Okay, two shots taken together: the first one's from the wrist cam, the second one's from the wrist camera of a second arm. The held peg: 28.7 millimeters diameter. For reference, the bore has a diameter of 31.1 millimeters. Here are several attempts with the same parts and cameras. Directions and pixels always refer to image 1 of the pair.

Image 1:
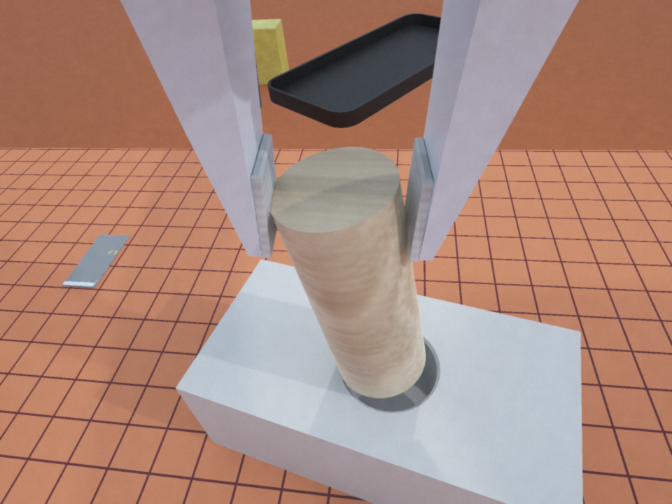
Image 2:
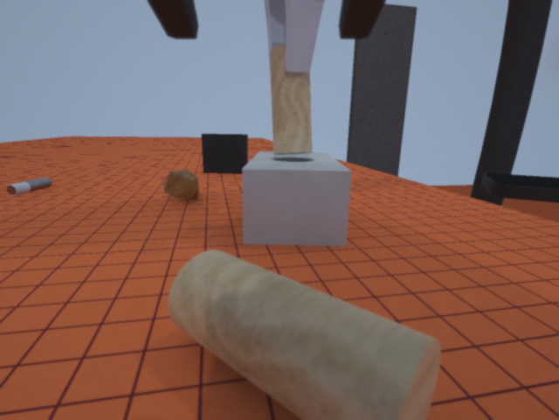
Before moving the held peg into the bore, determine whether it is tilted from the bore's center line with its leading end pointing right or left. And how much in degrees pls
8° right
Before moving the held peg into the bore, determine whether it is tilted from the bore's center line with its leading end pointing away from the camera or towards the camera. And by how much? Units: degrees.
1° away
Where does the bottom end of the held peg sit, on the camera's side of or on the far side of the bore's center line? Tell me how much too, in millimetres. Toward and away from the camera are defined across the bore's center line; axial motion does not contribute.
0.8 mm to the far side

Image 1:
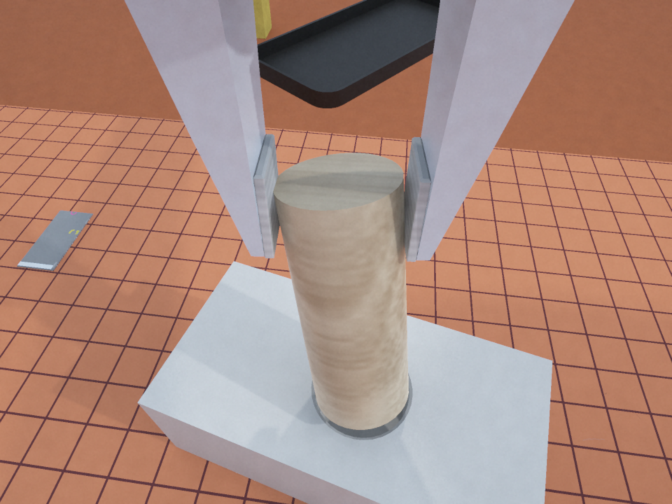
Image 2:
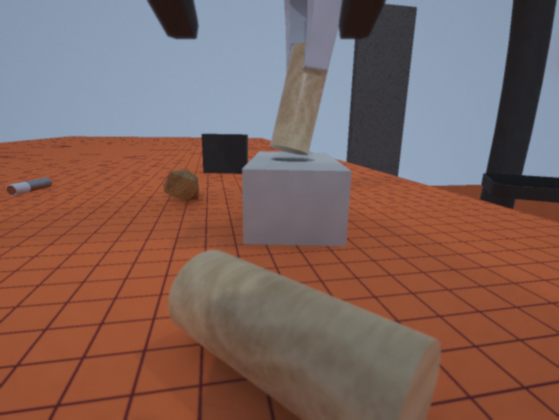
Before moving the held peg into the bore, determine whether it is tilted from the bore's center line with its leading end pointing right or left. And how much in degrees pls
9° right
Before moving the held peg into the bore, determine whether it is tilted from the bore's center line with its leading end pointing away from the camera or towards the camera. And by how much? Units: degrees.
14° towards
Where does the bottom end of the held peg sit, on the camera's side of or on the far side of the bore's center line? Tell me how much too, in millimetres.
3.0 mm to the camera's side

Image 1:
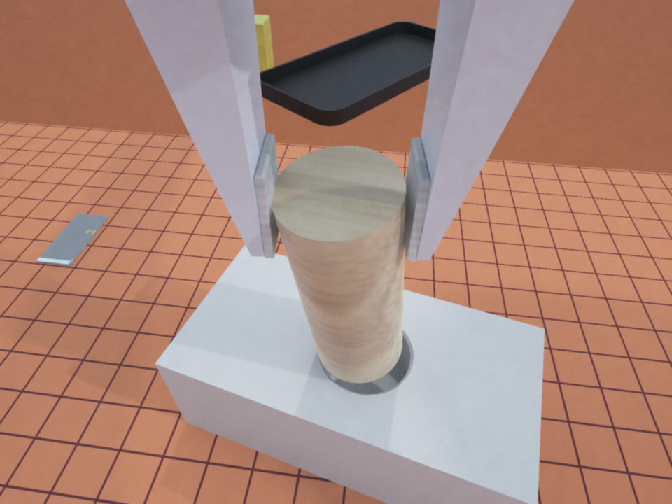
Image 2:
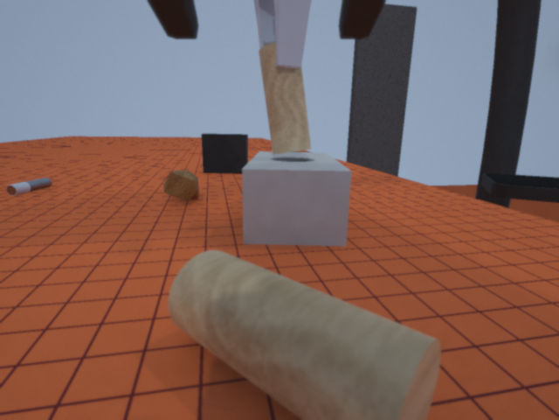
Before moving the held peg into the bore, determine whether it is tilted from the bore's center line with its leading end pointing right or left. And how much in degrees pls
6° right
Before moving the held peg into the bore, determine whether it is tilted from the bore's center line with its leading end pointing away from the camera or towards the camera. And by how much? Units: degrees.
8° away
